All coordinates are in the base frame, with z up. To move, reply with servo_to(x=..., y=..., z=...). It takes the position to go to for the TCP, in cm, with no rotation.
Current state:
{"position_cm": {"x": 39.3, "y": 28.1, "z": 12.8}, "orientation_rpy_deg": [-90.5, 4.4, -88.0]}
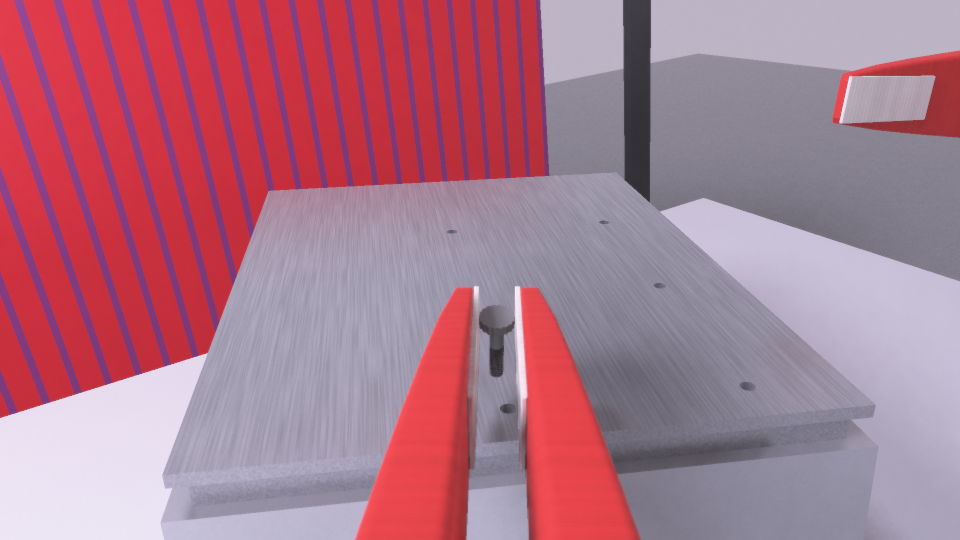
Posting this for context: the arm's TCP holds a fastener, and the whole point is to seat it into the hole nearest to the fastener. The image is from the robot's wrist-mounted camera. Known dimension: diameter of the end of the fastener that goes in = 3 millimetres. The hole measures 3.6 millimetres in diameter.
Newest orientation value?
[-90.5, 4.4, -88.0]
